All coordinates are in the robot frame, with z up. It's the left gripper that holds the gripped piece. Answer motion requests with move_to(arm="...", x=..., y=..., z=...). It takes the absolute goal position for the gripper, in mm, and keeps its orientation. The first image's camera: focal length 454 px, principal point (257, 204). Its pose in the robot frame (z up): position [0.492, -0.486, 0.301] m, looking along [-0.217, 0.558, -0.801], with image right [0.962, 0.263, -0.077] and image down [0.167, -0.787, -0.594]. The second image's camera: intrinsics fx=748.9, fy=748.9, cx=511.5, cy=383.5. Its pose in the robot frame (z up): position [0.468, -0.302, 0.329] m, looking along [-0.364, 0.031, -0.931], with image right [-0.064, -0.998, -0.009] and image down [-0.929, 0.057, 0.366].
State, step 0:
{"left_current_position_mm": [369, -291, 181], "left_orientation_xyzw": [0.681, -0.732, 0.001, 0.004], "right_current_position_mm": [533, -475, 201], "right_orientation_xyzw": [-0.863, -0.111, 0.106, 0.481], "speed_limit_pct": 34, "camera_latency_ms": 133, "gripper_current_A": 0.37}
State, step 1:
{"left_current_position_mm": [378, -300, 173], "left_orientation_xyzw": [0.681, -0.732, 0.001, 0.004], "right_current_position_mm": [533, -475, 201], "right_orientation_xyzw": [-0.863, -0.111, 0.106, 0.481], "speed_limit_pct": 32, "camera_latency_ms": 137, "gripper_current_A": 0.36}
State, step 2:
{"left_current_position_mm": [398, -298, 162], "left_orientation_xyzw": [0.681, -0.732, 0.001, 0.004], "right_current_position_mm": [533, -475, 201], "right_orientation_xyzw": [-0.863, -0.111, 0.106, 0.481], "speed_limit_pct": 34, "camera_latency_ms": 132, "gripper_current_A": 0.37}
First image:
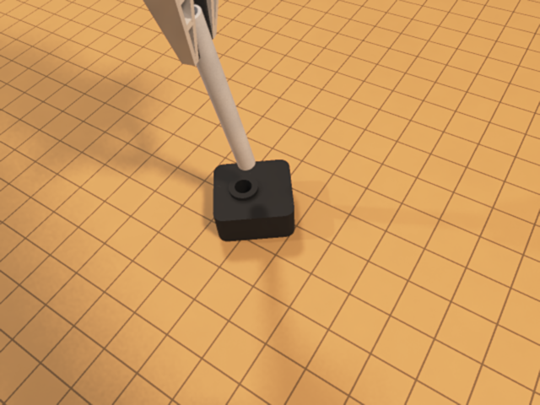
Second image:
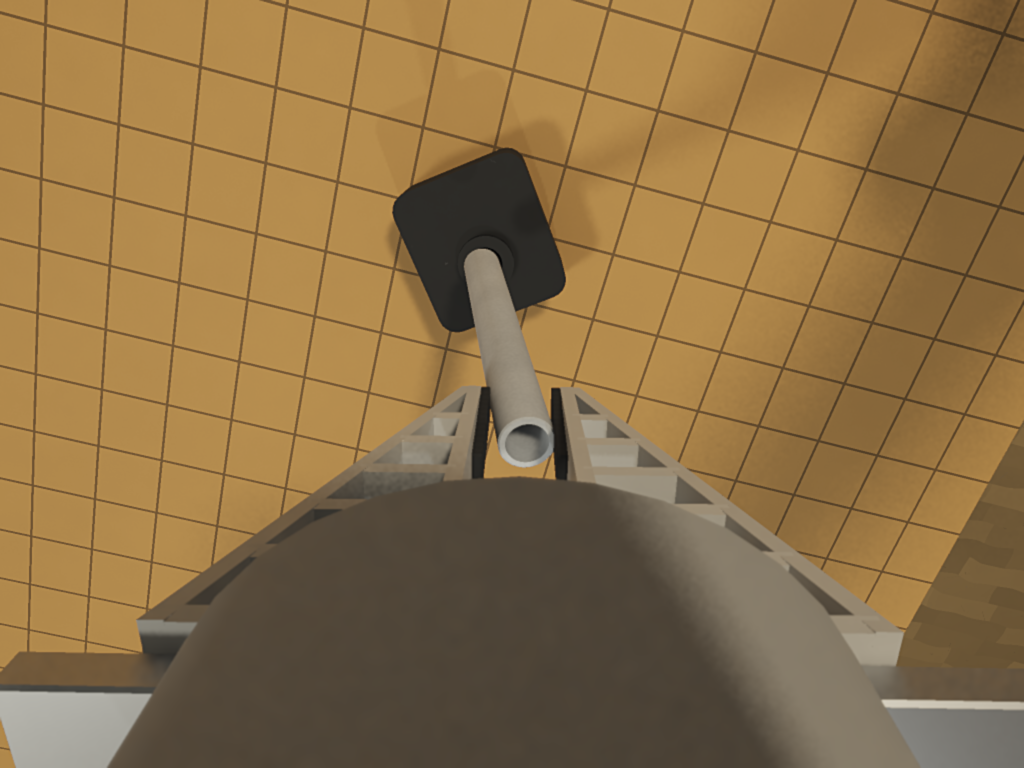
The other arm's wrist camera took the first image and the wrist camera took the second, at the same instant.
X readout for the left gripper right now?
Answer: 398
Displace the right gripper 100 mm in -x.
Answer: move_to(arm="right", x=433, y=-475, z=201)
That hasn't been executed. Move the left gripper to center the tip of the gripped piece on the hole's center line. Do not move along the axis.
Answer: move_to(arm="left", x=392, y=-298, z=162)
